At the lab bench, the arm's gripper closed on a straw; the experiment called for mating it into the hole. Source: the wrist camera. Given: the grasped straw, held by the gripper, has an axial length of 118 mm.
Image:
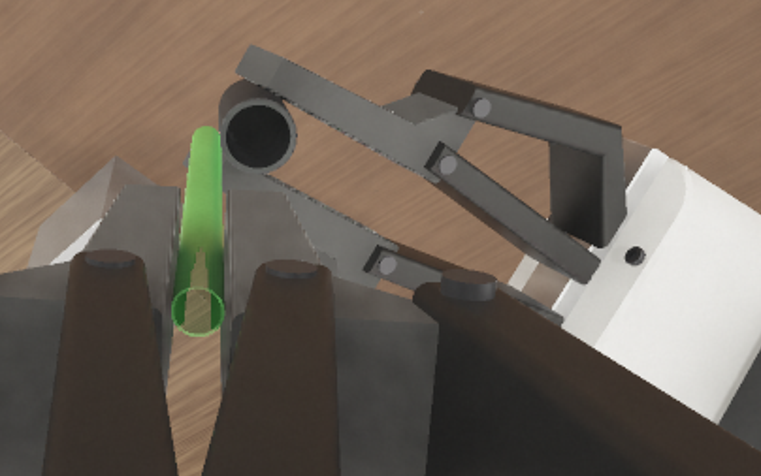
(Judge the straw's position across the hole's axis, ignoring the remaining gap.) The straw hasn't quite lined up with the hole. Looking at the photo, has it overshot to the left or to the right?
It has overshot to the left.
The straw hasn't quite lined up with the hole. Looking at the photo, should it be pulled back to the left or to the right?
It should be pulled back to the right.
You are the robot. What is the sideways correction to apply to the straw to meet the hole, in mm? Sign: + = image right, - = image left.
+10.9 mm
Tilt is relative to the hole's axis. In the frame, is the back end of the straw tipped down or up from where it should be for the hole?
down
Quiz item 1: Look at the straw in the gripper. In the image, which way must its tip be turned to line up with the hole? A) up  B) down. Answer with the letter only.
B
